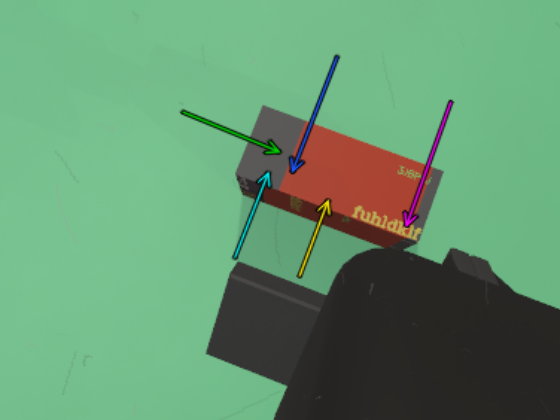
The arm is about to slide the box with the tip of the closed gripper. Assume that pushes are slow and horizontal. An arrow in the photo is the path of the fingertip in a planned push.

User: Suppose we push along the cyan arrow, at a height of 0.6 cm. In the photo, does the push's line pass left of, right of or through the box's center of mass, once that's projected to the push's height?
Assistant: Left of it

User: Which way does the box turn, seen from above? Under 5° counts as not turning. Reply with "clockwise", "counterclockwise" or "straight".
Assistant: clockwise
